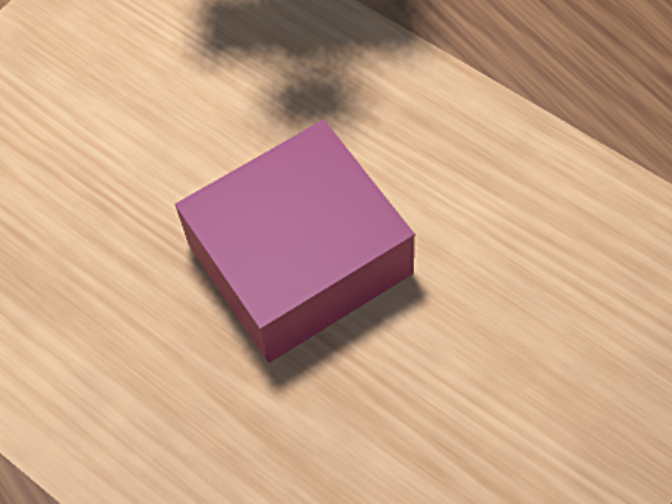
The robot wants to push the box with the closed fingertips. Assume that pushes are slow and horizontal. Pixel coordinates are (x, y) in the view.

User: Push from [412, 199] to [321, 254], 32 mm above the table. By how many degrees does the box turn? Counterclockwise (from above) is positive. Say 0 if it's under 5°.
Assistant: -20
